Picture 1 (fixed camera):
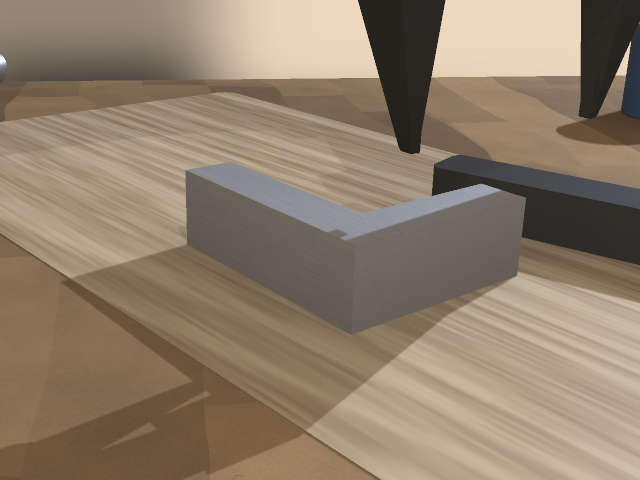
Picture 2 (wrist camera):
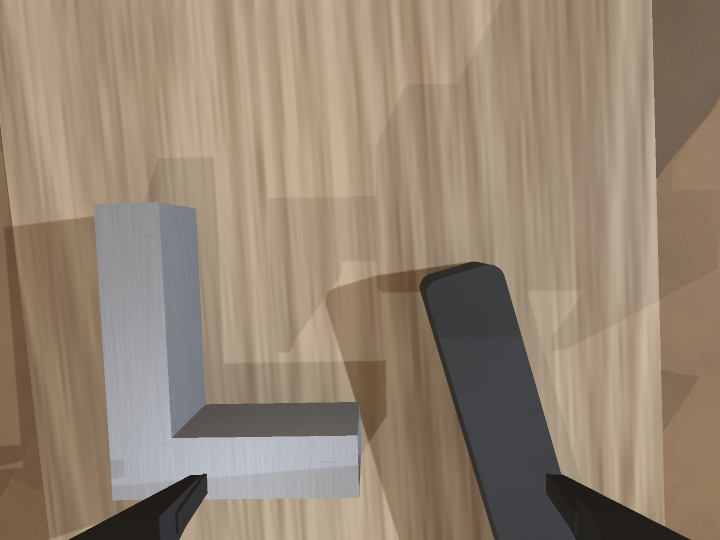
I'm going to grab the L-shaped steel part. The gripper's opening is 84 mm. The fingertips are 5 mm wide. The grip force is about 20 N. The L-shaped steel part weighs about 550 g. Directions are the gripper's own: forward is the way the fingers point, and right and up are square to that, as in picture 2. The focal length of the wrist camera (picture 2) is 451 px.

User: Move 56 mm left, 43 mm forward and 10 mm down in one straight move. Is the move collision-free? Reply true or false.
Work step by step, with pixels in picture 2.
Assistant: Path of the gripper's tip: [374, 483] to [215, 444]
Height above the table: 44 mm to 1 mm
After 30 mm, a finger hits the L-shaped steel part at [148, 456].
Answer: false

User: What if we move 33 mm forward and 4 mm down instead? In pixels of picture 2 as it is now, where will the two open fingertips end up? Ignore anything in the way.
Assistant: [245, 440] and [505, 439]

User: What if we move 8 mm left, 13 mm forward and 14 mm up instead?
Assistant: [193, 407] and [497, 406]

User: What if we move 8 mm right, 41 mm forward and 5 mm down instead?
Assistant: [273, 433] and [521, 432]

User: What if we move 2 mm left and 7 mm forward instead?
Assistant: [211, 469] and [529, 469]

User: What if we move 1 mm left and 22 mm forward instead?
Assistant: [229, 443] and [512, 443]

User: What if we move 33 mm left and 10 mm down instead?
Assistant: [82, 520] and [413, 520]

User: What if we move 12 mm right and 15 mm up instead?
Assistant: [254, 423] and [597, 422]
